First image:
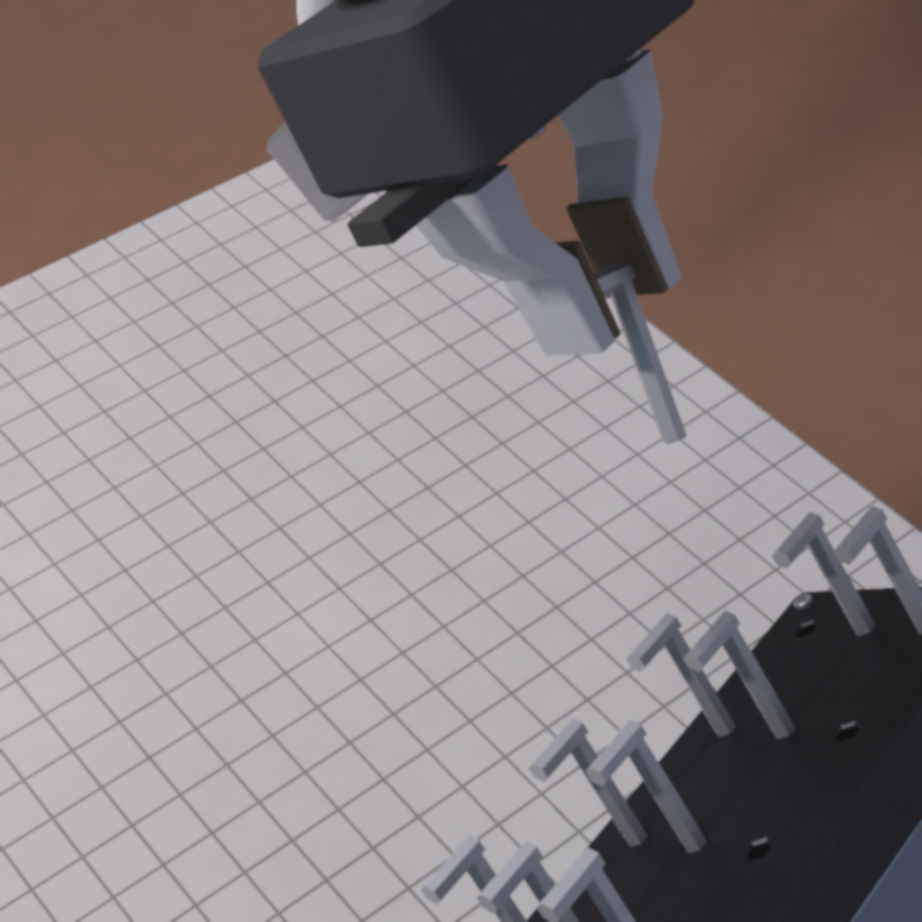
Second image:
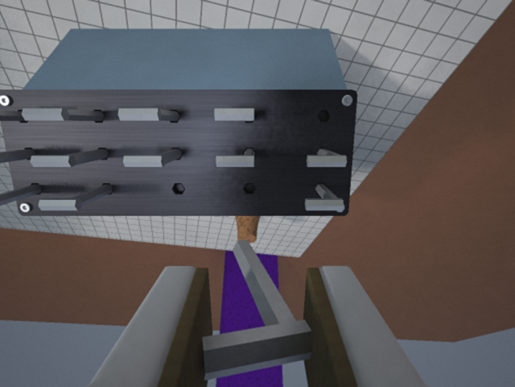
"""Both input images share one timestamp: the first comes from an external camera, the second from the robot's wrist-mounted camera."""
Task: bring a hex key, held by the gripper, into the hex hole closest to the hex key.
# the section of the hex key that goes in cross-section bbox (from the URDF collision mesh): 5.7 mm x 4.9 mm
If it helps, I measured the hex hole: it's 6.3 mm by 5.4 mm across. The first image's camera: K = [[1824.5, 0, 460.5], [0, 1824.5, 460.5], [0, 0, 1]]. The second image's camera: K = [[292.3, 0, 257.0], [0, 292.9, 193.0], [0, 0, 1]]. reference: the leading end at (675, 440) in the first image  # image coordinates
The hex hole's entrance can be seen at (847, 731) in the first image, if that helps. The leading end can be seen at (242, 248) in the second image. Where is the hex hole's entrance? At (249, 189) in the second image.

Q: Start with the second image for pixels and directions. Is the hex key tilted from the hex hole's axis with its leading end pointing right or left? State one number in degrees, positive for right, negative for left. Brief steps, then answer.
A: Leading end at (242, 248)
30 mm back along its center line: (274, 309)
If it were straight, that would be at (233, 316)
The difference has a component of 40.3 px right
At about 5.43 px/mm, that's 40.3 / 5.43 = 7.4 mm
Its back end leans asin(7.4 / 30) = 14° that way, so its leading end points left
Answer: -14
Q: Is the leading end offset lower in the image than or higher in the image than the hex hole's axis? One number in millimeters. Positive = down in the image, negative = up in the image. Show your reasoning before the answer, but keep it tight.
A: Leading end at (242, 248), hex hole at (249, 189)
Gap along the axis ≈ 84.3 mm
Pushed straight in, it lands at (249, 185)
Its miss has a component of 3.1 px up in the image
Scale that way ≈ 1.74 px/mm
Offset = 3.1 / 1.74 = 1.8 mm
Answer: -1.8
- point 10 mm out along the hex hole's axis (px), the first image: (828, 698)
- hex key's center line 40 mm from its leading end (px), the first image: (615, 271)
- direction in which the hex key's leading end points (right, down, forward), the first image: [0.35, 0.93, 0.13]
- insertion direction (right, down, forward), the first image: [0.50, 0.81, 0.29]
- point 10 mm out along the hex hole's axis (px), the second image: (249, 193)
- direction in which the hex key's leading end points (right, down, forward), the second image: [-0.25, -0.20, 0.95]
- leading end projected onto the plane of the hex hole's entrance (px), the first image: (841, 731)
